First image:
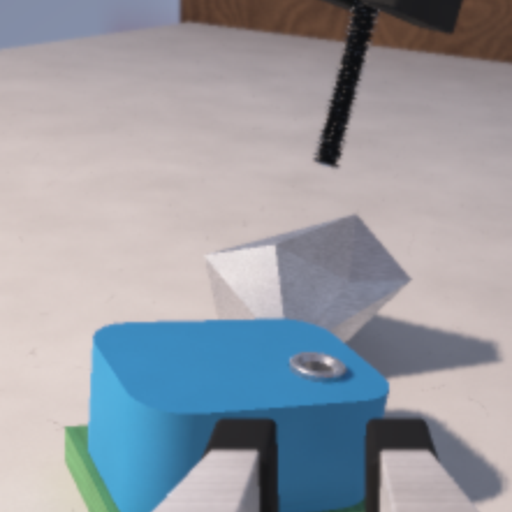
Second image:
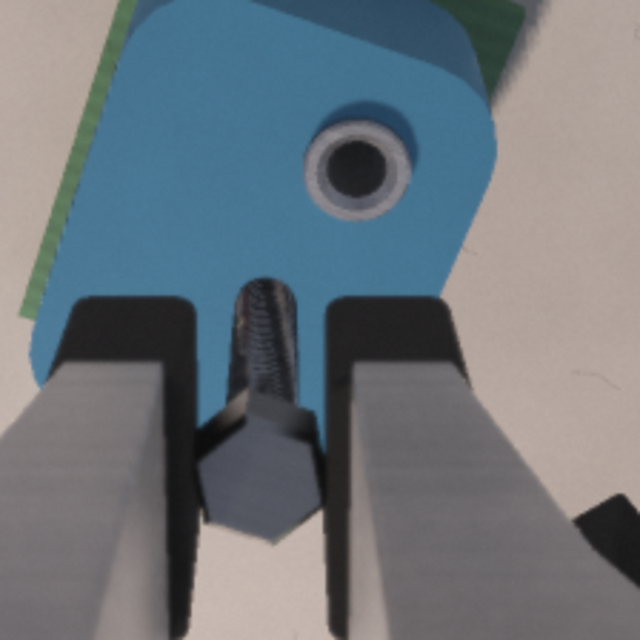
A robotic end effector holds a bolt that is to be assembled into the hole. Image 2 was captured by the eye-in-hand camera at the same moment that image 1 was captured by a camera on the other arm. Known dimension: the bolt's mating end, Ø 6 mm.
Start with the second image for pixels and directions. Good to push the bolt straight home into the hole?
No. Tilt the bolt's tail end 7.8° away from the viewer, pivoting on its tip. Shift the bolt 9.7 mm to the right and 3.0 mm away from the viewer. Then guide it straight in.
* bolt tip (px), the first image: (325, 164)
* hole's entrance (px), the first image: (318, 363)
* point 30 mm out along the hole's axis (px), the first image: (342, 228)
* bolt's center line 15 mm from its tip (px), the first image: (345, 89)
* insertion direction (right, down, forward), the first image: [-0.17, 0.87, 0.46]
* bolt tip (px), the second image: (265, 305)
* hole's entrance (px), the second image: (357, 173)
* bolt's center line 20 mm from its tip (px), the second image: (263, 380)
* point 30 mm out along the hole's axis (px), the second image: (365, 285)
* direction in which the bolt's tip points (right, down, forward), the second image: [0.00, -0.33, 0.94]
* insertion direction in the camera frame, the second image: [0.01, -0.46, 0.89]
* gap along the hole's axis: 40.3 mm
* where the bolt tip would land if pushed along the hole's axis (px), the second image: (272, 149)
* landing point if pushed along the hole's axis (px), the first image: (295, 344)
